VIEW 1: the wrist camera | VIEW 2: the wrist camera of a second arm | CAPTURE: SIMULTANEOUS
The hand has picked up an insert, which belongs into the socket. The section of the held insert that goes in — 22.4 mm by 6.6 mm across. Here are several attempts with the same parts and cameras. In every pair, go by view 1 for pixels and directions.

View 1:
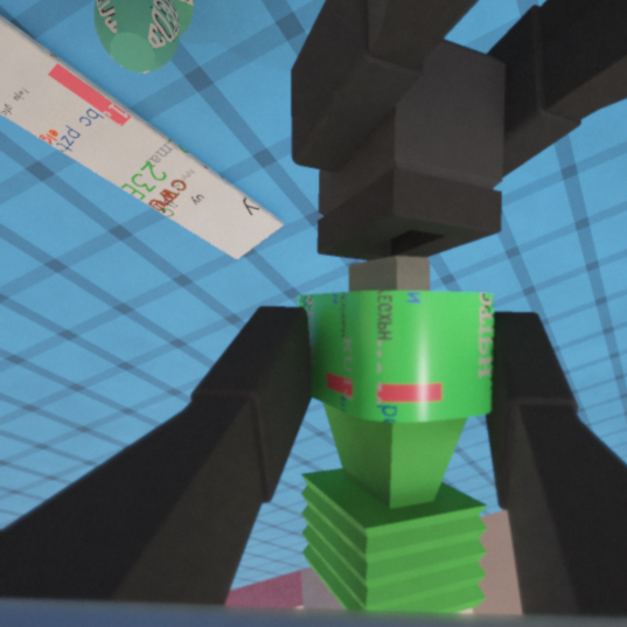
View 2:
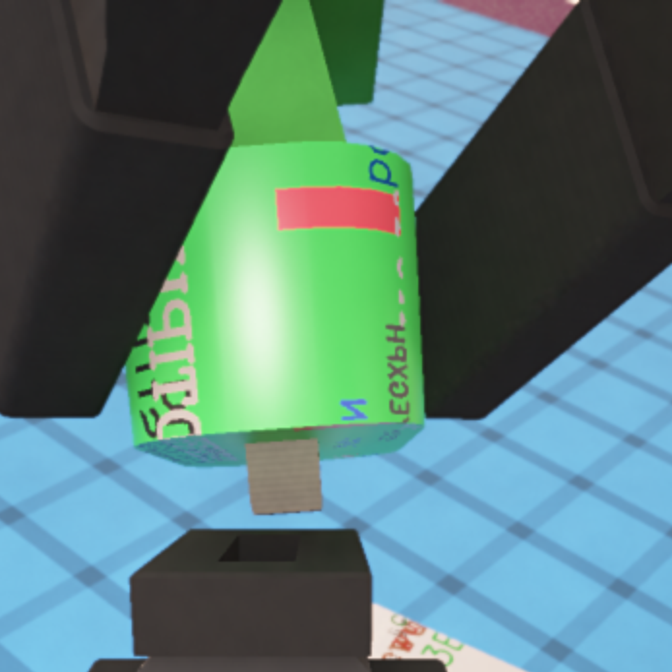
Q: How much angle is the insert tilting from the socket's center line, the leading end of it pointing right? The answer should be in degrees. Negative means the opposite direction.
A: -1

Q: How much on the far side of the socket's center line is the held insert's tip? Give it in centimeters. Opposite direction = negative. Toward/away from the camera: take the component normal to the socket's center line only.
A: -0.14

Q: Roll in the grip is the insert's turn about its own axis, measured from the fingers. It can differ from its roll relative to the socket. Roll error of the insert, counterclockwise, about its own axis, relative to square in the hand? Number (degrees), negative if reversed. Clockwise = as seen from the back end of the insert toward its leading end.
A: -30

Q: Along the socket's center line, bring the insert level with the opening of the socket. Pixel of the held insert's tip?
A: (386, 242)

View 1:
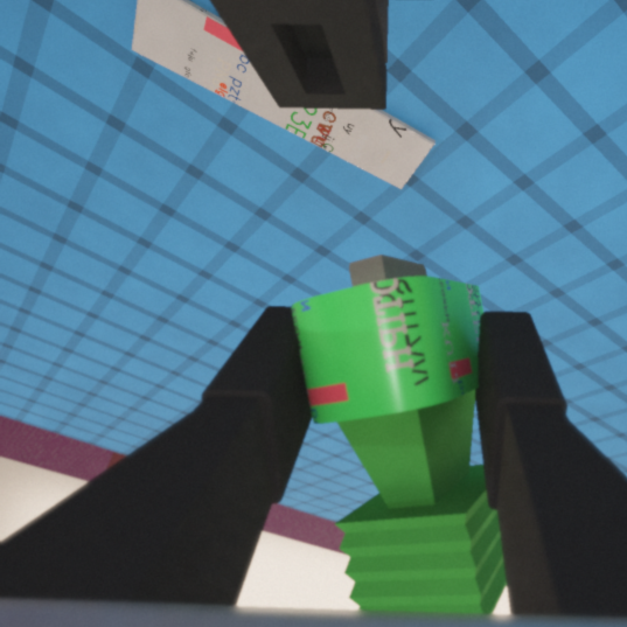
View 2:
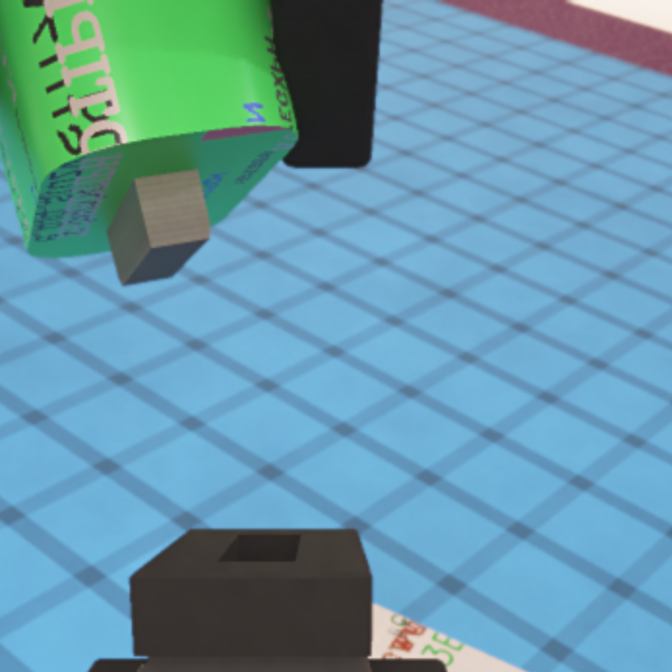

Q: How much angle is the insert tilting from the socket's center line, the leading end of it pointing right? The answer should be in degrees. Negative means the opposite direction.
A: -12

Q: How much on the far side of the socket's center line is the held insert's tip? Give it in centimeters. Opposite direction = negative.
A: +1.49

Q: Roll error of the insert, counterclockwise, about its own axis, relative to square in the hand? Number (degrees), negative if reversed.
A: +20

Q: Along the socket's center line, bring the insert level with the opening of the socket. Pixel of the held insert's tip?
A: (392, 107)

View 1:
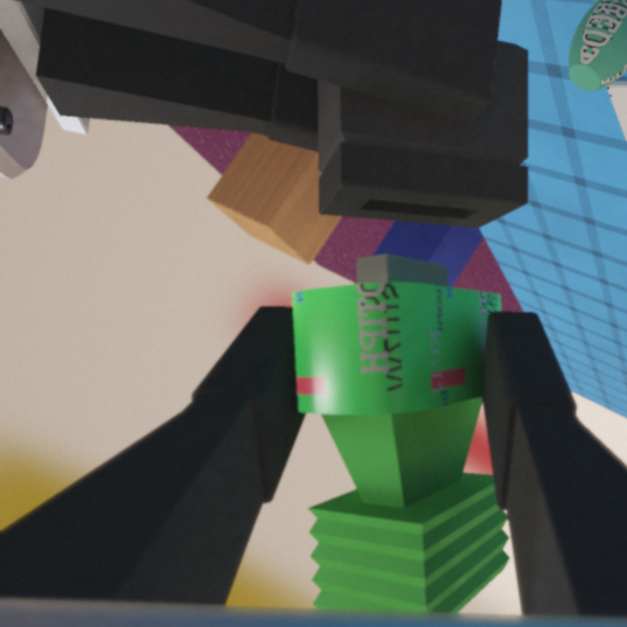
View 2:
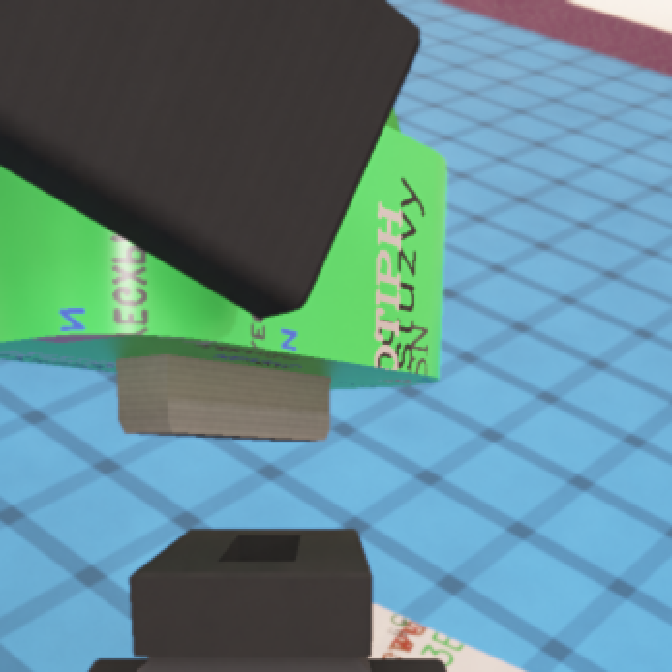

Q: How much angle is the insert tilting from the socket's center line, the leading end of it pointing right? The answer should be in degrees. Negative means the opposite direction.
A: -2

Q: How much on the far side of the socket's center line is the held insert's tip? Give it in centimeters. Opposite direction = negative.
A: -0.39

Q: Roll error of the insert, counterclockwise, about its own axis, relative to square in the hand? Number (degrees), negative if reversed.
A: +30

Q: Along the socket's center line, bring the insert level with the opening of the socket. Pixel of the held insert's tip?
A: (404, 204)

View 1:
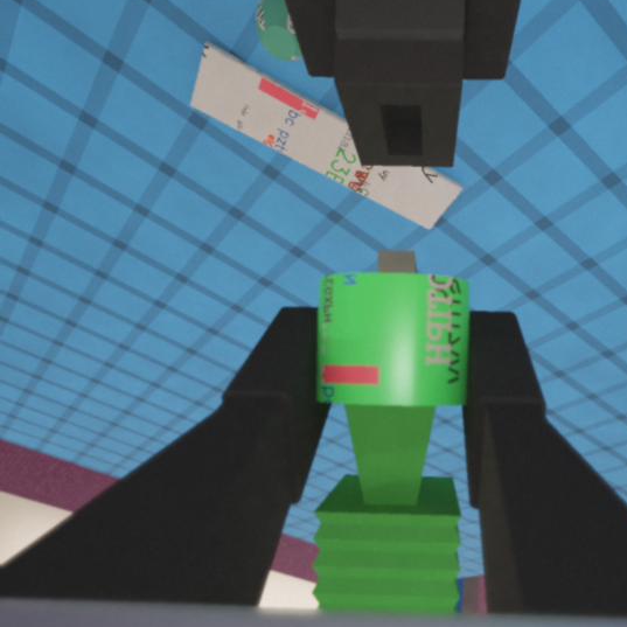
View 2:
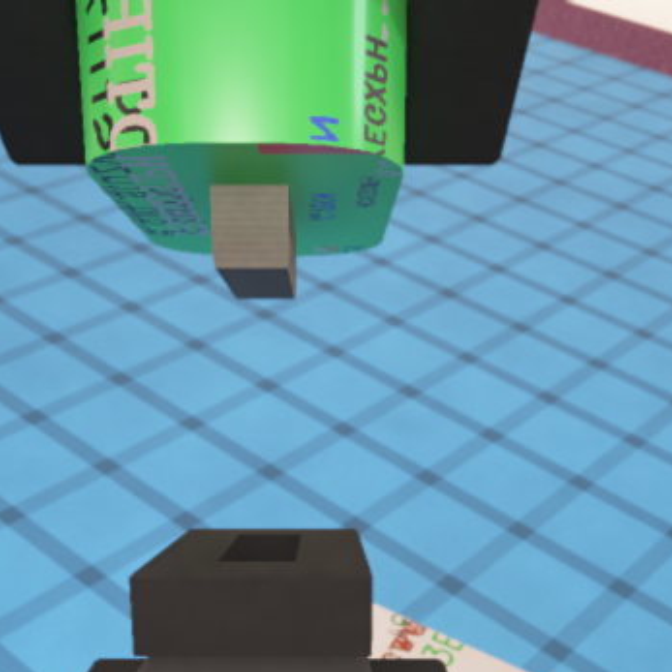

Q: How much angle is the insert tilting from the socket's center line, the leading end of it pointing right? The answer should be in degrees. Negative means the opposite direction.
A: 0

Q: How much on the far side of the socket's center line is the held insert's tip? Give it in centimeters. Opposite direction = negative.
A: 0.00

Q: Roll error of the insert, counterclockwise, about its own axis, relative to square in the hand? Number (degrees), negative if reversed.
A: 0

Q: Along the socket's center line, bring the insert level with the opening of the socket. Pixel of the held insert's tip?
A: (403, 132)

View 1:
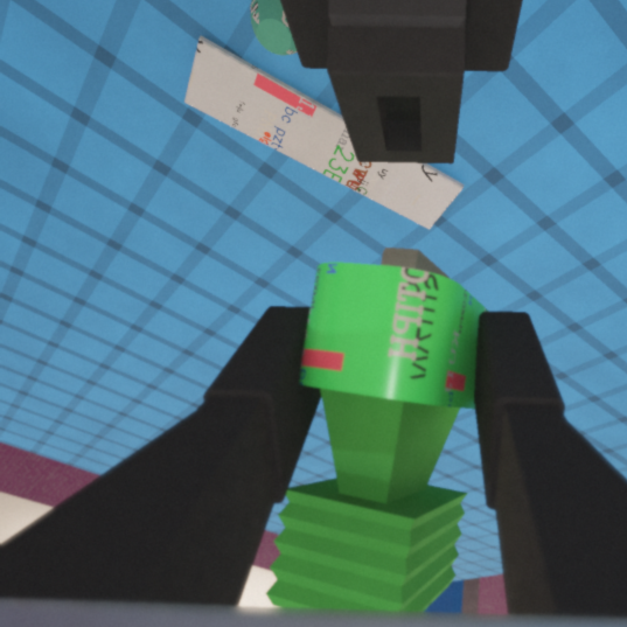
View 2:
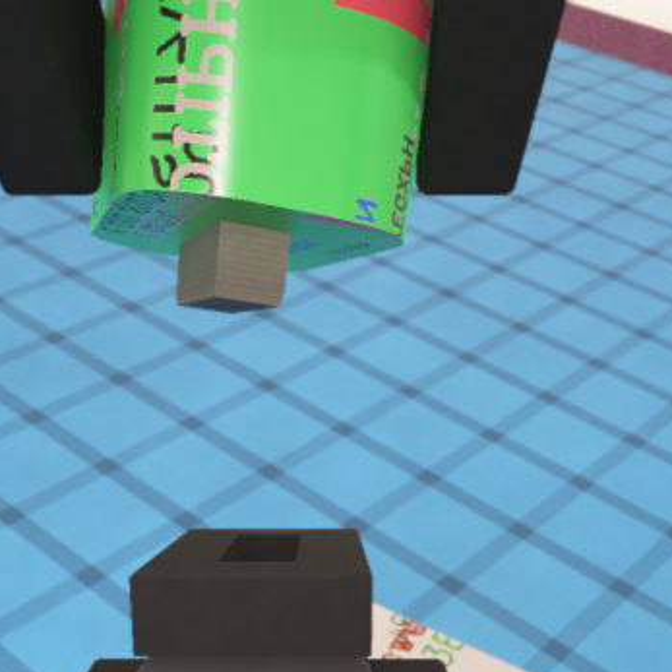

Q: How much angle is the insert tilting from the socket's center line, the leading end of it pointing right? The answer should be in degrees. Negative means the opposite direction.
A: +7

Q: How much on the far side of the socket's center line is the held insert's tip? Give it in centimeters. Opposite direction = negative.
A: +0.61

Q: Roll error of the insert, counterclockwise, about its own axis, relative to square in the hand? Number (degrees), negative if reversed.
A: +18

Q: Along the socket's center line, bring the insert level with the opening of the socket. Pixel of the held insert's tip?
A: (423, 141)

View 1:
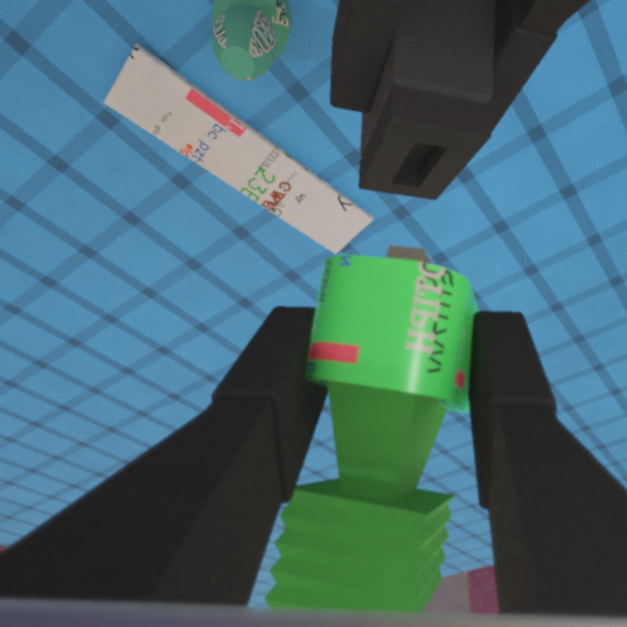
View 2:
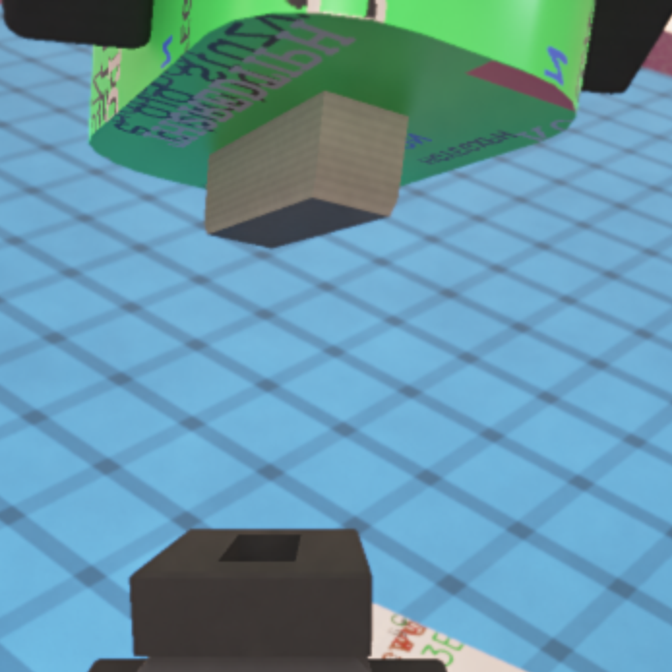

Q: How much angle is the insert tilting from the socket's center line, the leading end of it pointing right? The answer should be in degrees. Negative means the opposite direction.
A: +7

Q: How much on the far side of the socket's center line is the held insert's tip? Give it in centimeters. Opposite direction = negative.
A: -1.70

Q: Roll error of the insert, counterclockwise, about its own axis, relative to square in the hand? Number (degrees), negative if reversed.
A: +10

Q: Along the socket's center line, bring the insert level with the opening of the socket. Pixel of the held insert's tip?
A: (423, 131)
